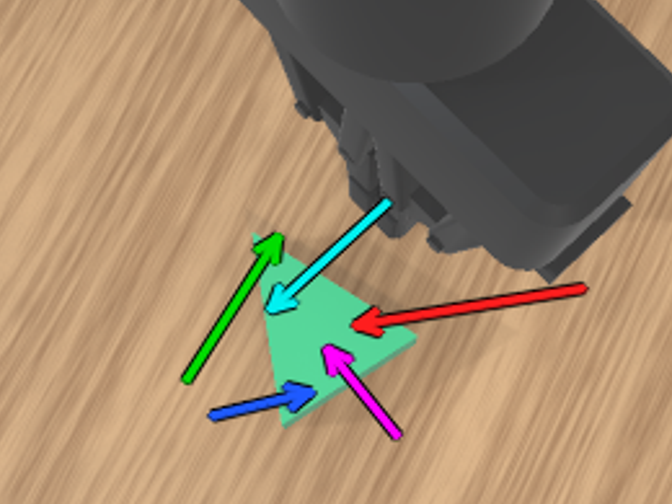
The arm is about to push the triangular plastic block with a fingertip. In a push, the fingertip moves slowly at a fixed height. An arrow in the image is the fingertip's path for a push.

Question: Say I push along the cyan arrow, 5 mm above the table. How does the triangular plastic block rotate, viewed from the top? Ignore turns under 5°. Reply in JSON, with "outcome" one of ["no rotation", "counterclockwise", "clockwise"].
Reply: {"outcome": "counterclockwise"}
